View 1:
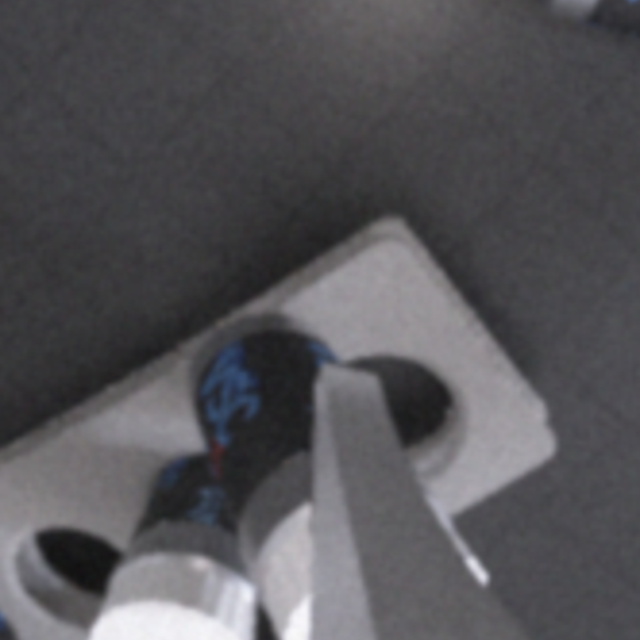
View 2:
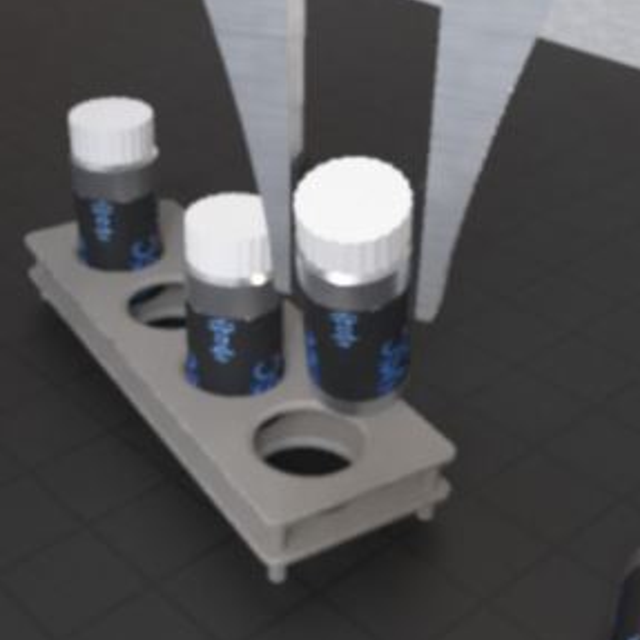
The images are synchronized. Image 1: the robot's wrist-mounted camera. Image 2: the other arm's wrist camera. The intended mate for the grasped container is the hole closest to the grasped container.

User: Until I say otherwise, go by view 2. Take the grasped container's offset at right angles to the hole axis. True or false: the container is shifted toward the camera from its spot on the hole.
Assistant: False

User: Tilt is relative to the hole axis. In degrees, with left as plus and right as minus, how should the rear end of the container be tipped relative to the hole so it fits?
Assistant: -4°

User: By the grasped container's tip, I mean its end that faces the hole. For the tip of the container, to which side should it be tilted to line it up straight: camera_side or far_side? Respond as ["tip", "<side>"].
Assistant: ["tip", "camera_side"]

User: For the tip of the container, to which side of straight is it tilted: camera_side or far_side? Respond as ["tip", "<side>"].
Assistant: ["tip", "far_side"]

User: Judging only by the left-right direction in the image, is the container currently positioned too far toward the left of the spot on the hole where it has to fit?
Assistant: No

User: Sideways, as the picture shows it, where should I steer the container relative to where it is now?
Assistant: Further left

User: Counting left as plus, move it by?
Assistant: 13.3 mm
